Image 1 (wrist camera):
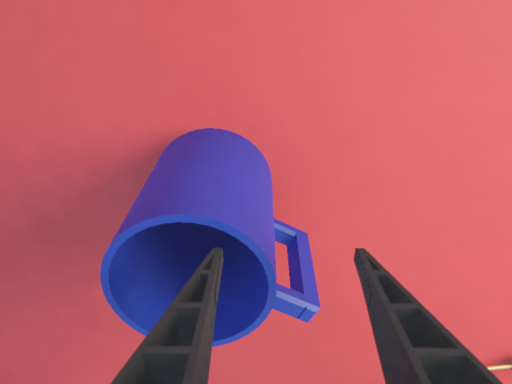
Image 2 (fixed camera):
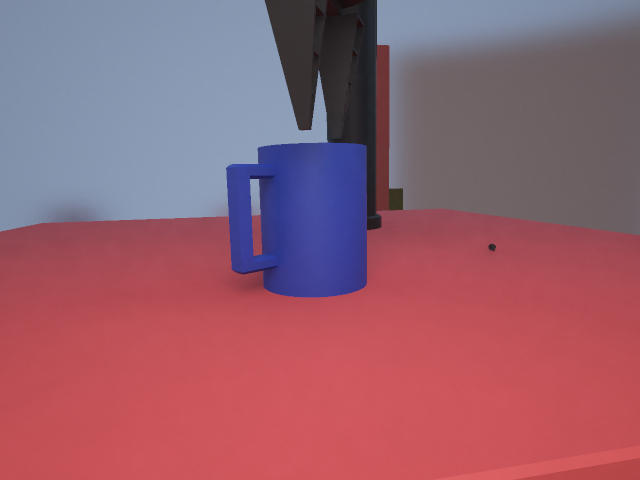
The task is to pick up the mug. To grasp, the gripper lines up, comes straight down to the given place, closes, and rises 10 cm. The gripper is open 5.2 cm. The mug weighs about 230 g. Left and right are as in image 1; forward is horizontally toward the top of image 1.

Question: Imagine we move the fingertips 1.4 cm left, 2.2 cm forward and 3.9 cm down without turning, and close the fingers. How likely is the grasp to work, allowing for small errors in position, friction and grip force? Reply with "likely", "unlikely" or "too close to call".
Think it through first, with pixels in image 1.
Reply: Open fingertips: [198, 162] and [312, 162]
Their height above the table: 6.3 cm
Way in: a finger hits the mug at [176, 214].
Answer: unlikely
